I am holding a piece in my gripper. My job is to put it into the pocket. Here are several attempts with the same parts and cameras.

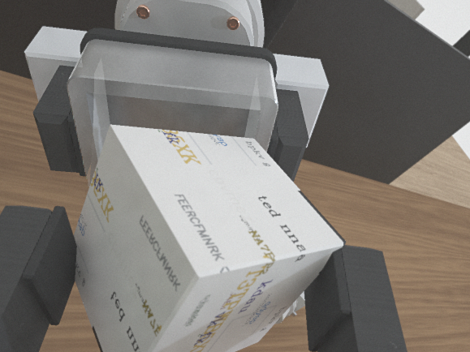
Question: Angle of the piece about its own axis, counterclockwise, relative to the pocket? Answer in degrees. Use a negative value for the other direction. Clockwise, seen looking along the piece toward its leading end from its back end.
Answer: -22
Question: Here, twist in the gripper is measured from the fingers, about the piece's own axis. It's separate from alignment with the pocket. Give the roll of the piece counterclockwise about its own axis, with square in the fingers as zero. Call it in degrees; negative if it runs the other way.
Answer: -22
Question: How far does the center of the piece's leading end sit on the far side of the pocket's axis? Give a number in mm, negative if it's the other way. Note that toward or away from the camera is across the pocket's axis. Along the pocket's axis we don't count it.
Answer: -2.4
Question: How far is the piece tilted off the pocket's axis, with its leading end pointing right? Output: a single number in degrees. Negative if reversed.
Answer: -30
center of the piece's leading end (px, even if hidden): (162,194)
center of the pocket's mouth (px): (173,164)
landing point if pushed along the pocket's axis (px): (167,157)
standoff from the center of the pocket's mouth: 15.2 mm

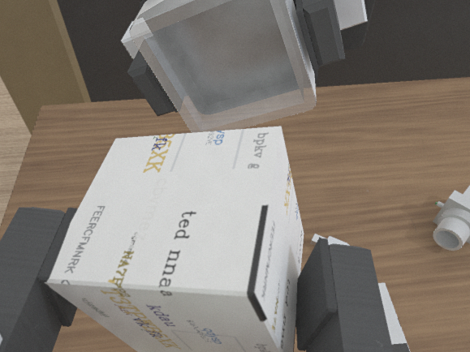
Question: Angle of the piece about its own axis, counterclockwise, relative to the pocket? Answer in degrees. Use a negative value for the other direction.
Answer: -9
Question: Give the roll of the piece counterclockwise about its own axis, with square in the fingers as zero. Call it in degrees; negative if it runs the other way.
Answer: 22
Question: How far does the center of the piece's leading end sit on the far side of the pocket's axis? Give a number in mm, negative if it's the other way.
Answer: 1.2
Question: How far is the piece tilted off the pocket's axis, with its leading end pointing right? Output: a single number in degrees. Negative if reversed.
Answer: 5
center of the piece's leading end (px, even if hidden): (218,188)
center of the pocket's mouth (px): (227,71)
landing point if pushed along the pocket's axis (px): (236,75)
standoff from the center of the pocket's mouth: 57.5 mm

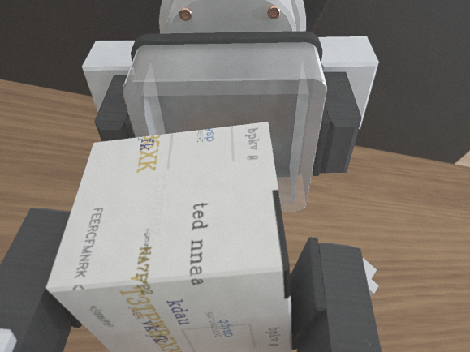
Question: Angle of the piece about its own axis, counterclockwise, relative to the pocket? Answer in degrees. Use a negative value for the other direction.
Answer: 6
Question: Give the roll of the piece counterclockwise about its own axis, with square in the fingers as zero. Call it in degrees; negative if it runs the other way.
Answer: 15
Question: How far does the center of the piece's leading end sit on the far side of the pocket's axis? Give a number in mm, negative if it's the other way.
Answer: -1.3
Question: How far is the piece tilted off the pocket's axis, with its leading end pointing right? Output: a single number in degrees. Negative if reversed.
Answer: -3
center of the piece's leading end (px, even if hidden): (196,189)
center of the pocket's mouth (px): (227,157)
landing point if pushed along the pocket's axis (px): (201,152)
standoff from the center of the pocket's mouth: 16.1 mm

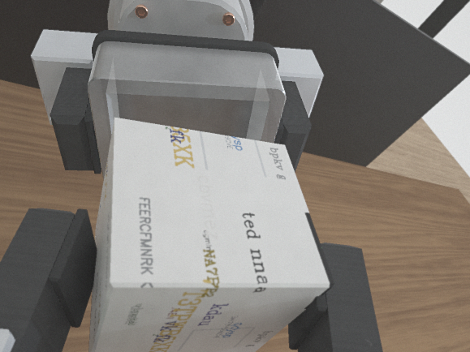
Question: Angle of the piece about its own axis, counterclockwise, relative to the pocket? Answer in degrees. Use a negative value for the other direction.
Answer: -13
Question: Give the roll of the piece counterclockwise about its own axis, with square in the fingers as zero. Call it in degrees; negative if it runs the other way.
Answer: -13
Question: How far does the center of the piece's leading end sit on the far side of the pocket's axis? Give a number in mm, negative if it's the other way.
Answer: -6.4
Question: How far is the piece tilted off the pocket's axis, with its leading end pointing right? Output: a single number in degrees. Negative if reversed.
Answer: -4
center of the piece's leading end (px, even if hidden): (183,187)
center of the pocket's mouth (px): (187,157)
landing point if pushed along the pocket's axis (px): (182,142)
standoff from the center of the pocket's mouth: 19.1 mm

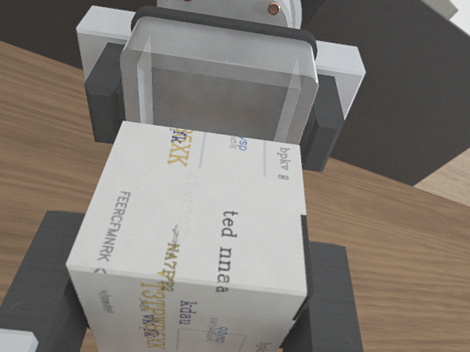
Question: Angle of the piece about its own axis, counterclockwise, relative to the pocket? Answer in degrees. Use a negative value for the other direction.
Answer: 0
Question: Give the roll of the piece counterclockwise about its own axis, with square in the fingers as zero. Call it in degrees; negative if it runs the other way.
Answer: 0
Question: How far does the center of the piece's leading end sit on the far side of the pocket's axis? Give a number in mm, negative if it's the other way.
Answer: 0.0
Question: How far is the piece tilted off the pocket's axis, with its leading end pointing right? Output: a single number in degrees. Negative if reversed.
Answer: 0
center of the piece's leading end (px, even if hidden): (205,190)
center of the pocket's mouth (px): (212,140)
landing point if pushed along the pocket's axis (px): (212,140)
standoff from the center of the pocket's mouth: 22.1 mm

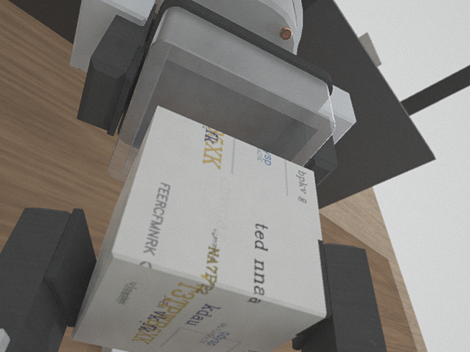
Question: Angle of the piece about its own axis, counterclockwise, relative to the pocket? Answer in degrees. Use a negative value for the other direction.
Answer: 0
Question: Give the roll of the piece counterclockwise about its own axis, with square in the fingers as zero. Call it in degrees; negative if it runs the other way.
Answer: -19
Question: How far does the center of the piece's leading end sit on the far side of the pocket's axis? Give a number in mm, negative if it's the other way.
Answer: 0.7
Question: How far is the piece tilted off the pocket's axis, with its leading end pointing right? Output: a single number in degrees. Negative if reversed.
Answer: 0
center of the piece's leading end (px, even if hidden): (206,190)
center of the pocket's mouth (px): (212,152)
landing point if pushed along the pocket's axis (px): (211,154)
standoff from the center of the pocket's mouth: 15.3 mm

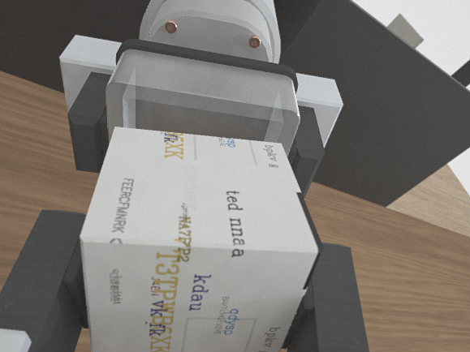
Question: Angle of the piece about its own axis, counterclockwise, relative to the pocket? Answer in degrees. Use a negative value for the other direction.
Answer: 0
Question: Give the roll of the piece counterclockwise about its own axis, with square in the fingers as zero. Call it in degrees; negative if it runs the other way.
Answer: -1
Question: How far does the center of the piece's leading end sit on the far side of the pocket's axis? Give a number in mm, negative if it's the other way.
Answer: -2.7
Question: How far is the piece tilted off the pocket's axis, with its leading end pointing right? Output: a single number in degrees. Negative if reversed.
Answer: -5
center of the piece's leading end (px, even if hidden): (192,199)
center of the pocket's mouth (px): (196,169)
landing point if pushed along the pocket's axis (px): (197,163)
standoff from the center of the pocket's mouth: 16.1 mm

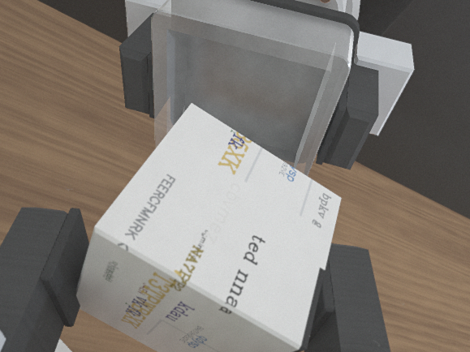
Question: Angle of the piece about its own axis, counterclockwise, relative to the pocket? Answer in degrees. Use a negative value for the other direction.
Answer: -18
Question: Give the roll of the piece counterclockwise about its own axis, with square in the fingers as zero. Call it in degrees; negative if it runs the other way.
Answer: -18
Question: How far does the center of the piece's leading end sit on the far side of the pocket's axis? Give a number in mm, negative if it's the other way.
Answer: 6.2
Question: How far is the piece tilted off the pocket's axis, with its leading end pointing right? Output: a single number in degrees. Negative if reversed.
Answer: 5
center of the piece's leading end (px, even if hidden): (232,195)
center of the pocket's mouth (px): (236,117)
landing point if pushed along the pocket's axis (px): (252,140)
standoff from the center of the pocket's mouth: 25.4 mm
